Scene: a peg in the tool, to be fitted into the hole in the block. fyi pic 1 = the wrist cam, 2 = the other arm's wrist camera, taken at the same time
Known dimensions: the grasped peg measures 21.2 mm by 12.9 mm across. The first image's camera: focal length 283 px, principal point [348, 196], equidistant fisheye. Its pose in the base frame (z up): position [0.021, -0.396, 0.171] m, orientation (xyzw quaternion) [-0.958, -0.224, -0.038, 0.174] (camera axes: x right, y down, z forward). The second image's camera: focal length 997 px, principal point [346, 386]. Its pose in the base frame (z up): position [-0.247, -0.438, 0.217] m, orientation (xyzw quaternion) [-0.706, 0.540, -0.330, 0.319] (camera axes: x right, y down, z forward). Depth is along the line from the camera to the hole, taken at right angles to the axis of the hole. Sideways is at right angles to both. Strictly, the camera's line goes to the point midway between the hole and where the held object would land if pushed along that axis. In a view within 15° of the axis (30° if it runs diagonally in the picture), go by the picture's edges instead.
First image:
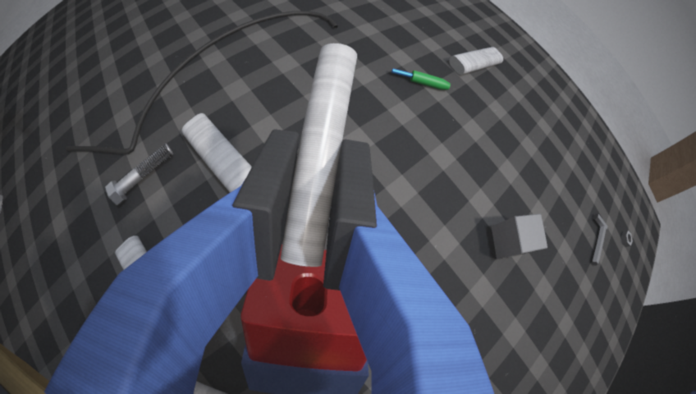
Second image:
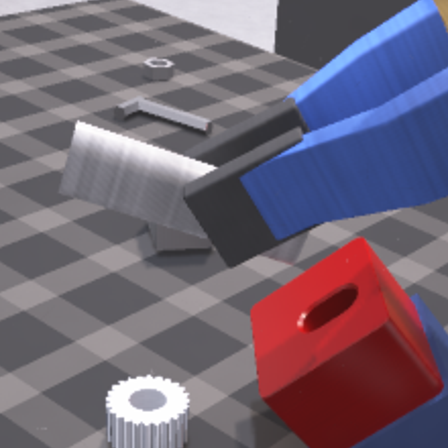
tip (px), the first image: [301, 259]
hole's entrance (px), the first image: [308, 293]
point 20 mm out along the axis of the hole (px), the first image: [313, 259]
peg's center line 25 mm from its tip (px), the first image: [314, 182]
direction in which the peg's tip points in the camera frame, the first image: [-0.16, 0.98, -0.07]
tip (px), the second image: [303, 233]
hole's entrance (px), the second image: [327, 307]
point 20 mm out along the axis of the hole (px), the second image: [291, 264]
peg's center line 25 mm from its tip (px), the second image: [222, 207]
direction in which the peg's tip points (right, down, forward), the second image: [0.92, 0.25, 0.31]
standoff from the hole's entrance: 28.7 mm
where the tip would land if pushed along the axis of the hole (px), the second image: [355, 297]
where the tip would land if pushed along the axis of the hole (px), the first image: [297, 311]
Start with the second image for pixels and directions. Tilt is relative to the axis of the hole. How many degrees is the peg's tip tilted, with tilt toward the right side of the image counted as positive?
32°
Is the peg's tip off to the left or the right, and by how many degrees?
The right, 32°
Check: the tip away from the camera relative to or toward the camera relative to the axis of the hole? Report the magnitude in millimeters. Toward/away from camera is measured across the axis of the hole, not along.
6.1 mm toward
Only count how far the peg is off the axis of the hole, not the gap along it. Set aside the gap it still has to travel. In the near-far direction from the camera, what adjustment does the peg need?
Move it farther from the camera.
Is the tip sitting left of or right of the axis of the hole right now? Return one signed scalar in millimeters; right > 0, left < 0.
+8.7
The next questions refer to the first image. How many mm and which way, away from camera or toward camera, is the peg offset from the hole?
9.9 mm toward the camera.
